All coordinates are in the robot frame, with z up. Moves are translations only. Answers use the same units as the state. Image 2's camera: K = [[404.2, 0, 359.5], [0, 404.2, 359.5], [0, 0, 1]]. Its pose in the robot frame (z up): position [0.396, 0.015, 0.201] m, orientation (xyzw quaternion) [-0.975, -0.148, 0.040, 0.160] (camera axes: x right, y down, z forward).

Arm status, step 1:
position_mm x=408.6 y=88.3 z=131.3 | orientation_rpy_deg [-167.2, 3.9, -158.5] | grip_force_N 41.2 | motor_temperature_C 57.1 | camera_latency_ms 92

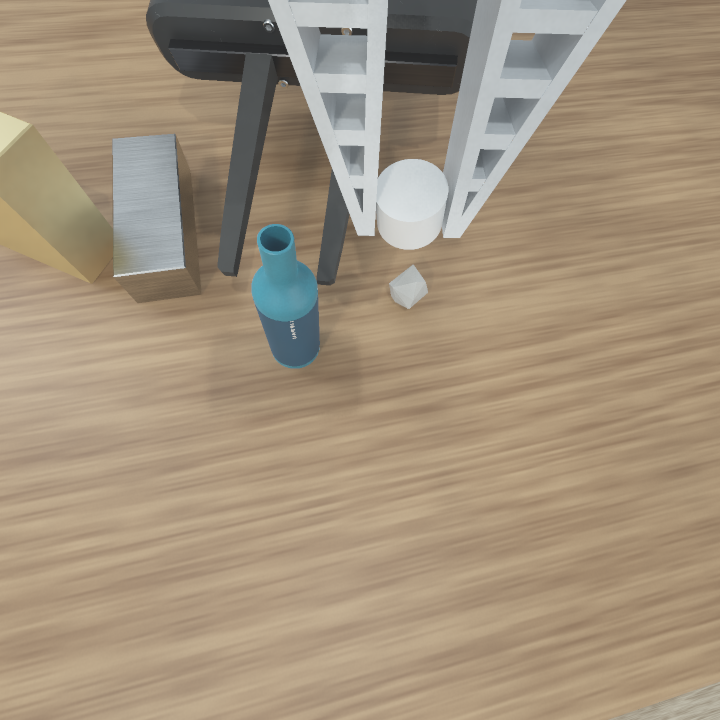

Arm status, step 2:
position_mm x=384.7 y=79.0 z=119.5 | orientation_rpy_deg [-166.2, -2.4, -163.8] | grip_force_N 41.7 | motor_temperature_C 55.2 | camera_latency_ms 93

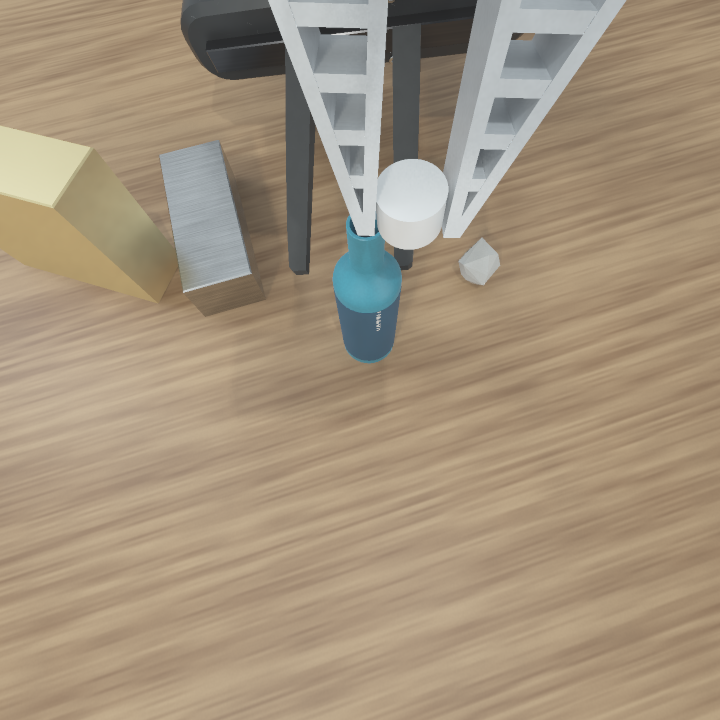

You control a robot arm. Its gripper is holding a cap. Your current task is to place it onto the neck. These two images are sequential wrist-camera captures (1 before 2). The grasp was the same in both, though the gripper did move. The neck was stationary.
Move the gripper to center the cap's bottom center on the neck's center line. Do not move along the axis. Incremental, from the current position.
x=-13.1 y=5.3 z=0.0

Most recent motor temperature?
55.2 C

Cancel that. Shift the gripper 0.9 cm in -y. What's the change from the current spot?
x=0.0 y=-9.0 z=0.0
